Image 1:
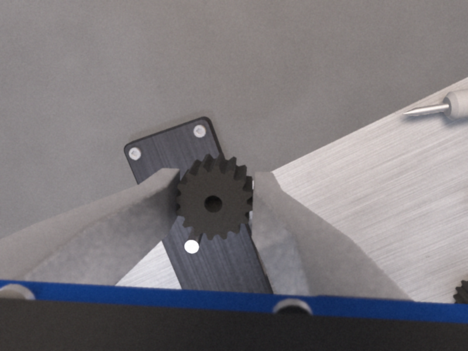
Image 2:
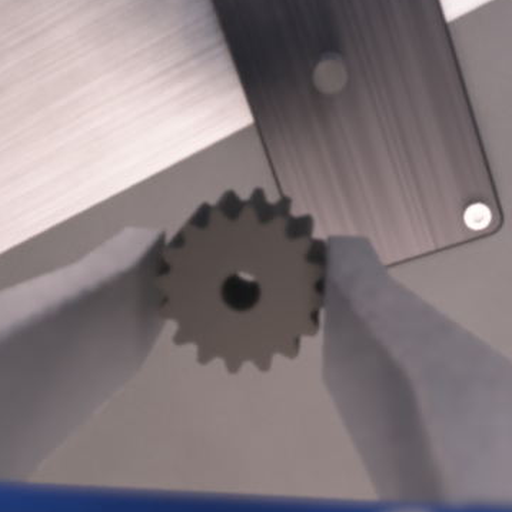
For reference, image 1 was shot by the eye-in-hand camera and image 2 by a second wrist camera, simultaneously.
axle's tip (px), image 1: (191, 246)
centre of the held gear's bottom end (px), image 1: (218, 187)
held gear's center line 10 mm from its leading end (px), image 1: (215, 196)
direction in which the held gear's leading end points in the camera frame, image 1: [0.06, -0.29, 0.96]
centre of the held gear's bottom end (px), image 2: (251, 263)
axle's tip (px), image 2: (330, 76)
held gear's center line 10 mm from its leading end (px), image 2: (245, 279)
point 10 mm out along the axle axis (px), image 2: (329, 81)
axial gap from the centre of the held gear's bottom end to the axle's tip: 12.0 mm
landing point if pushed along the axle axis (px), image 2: (257, 243)
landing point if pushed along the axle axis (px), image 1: (221, 177)
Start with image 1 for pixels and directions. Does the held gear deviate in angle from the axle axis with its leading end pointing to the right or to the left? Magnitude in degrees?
1° left
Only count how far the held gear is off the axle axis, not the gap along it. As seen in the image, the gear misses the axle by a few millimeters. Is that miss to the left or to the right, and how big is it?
To the right, 1.9 mm
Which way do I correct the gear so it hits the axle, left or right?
left
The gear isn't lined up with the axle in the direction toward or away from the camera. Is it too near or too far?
Too near
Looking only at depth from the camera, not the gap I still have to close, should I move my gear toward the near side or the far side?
Toward the far side.
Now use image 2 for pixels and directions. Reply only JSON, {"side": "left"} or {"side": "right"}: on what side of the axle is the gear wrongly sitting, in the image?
{"side": "left"}
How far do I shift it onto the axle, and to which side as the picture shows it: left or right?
12.2 mm to the right
